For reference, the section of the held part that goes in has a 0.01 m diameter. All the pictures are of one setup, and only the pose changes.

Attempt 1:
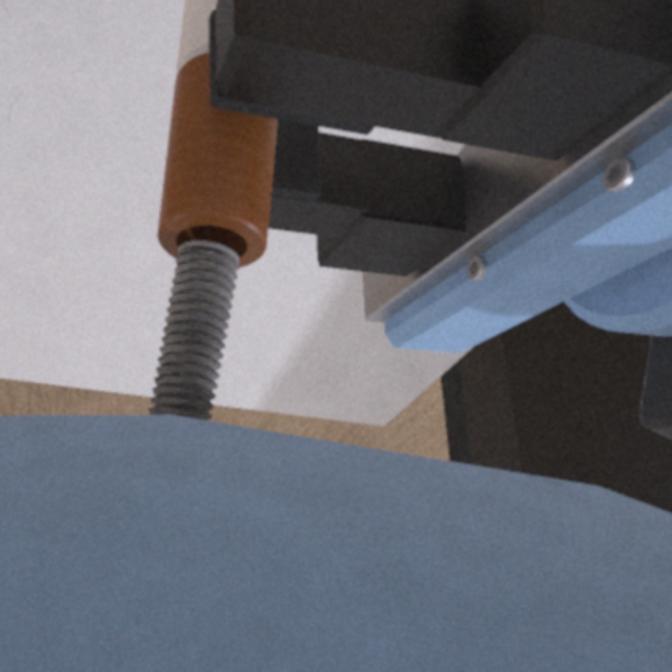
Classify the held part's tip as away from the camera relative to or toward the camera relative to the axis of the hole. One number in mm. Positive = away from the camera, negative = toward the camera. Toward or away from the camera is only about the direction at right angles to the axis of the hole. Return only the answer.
2
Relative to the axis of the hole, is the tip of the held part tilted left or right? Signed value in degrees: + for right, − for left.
4
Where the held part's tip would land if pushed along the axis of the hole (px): (209, 250)

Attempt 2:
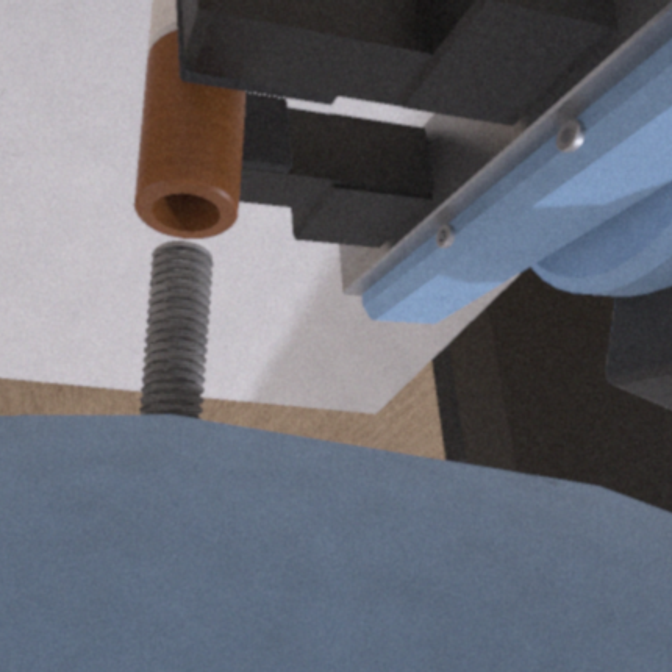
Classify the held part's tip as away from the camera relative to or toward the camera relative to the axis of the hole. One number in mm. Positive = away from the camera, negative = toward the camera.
0
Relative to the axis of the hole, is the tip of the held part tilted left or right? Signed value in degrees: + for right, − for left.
0
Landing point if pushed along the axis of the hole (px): (186, 213)

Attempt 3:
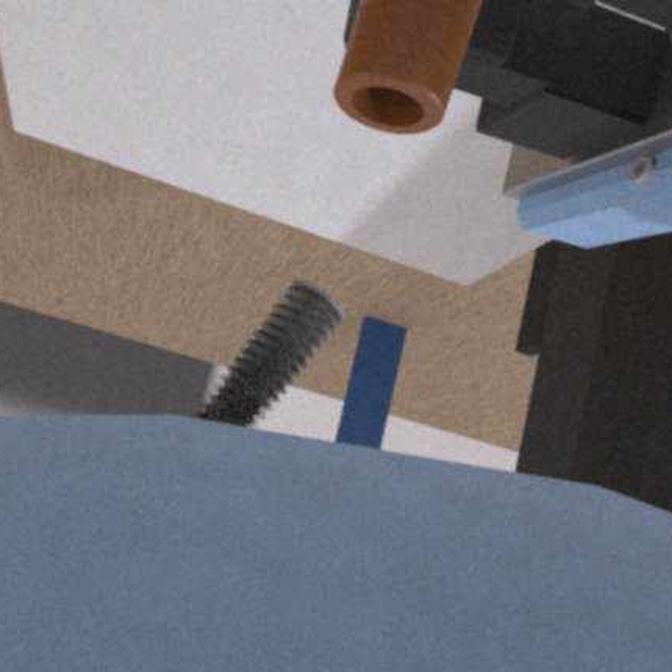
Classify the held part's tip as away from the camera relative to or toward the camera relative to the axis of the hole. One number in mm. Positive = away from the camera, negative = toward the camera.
-5
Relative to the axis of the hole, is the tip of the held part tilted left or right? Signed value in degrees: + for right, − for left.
21
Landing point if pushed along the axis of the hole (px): (386, 90)

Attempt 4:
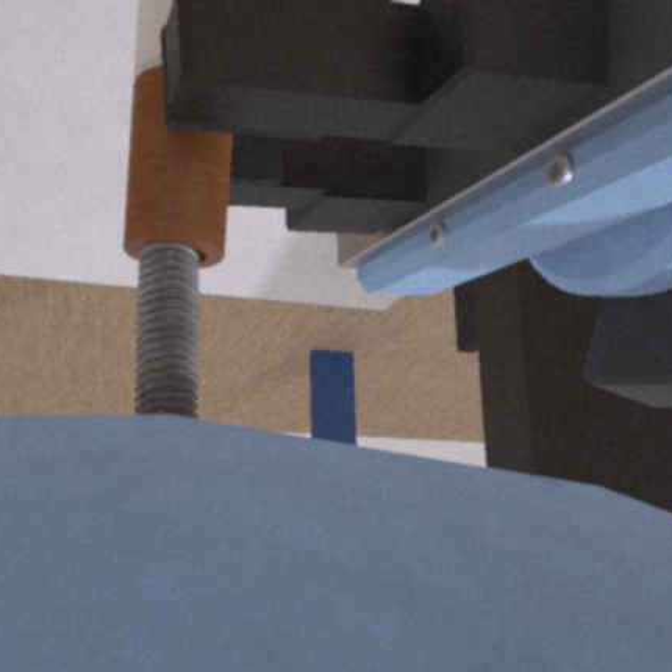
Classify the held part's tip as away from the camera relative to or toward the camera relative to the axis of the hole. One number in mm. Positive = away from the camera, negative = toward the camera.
-3
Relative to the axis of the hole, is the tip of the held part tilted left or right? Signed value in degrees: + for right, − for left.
-2
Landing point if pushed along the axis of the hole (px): (169, 249)

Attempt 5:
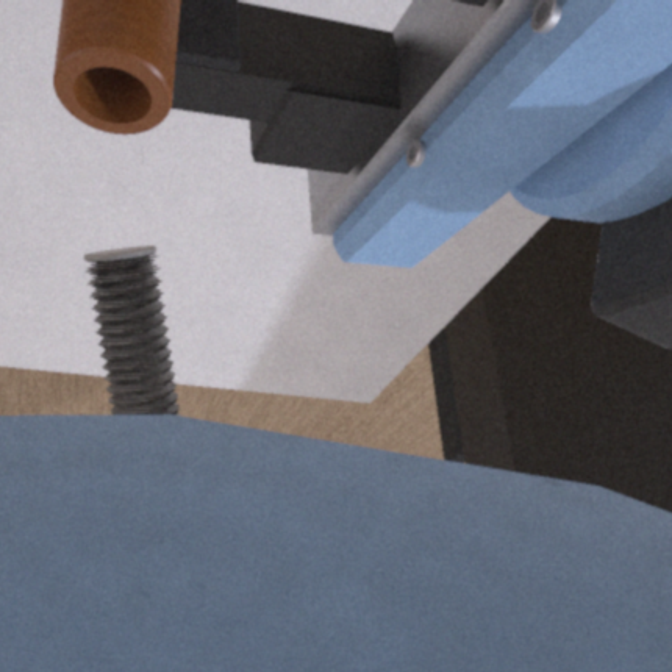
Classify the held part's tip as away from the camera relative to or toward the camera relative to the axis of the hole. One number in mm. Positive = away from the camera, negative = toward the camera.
-5
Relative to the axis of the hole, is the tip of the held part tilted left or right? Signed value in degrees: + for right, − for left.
-16
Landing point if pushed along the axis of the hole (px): (135, 75)
